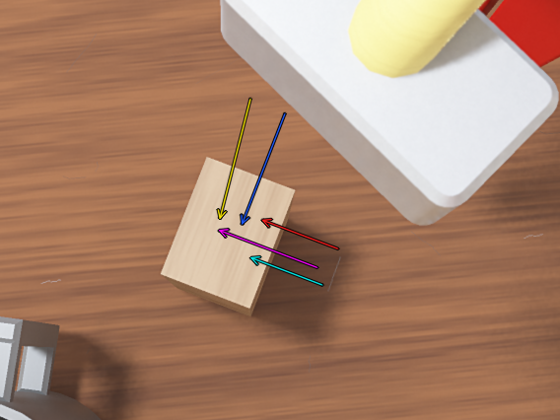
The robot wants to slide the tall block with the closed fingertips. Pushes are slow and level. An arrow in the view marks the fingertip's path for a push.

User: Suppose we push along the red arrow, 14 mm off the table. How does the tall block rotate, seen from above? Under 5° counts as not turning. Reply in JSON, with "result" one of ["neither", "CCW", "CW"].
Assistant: {"result": "CCW"}
